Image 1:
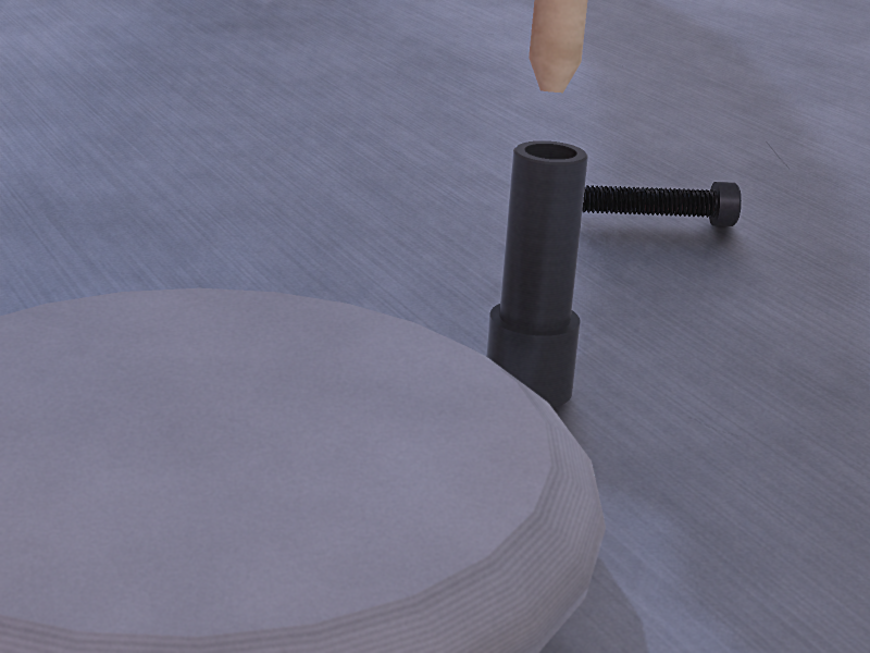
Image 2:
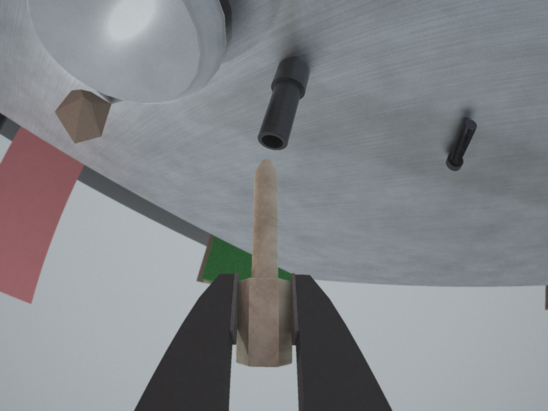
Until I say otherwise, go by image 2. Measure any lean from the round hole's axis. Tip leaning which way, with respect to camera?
Away from the camera.

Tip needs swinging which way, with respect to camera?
Toward the camera.

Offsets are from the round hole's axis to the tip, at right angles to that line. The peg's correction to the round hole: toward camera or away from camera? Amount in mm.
Away from camera, 0.9 mm.

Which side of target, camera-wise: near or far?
Near.

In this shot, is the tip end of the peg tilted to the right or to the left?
It's tilted to the left.
